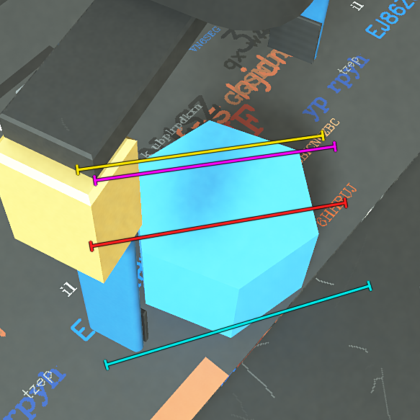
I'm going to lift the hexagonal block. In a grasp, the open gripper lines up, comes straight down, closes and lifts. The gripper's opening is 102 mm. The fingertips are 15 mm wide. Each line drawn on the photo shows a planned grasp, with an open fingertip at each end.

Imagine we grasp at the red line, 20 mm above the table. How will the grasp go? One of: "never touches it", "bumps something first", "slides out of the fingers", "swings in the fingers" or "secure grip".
secure grip
